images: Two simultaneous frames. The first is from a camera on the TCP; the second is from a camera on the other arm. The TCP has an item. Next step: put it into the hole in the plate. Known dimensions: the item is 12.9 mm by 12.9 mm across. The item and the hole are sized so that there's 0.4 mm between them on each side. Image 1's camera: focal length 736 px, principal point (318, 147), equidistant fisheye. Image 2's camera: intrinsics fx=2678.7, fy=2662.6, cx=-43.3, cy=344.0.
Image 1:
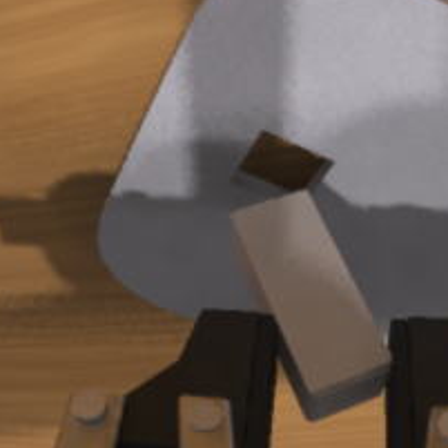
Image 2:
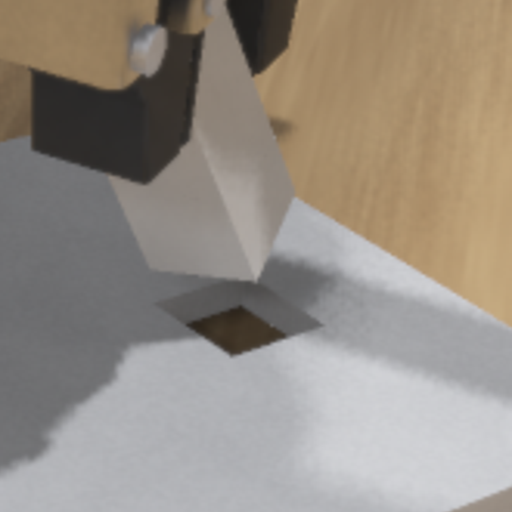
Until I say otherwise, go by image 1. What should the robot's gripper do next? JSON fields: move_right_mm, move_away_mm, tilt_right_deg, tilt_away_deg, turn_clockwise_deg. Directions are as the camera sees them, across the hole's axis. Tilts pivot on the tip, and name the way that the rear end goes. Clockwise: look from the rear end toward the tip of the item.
{"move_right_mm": 1.1, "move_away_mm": -3.4, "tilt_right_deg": -28, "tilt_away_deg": -9, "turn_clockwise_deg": 27}
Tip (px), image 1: (267, 219)
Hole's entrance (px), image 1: (281, 172)
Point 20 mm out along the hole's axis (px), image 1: (269, 259)
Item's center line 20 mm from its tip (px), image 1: (315, 321)
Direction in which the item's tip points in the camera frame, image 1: [-0.39, -0.73, 0.56]
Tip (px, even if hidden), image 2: (225, 235)
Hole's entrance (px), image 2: (239, 314)
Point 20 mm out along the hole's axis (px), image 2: (258, 155)
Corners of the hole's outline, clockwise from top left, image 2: (153, 303), (245, 273), (325, 325), (232, 357)
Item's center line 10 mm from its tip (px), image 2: (200, 177)
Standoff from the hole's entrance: 8.3 mm
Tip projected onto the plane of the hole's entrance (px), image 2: (217, 300)
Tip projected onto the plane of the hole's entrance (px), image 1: (272, 186)

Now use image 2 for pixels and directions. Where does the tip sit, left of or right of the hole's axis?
Left
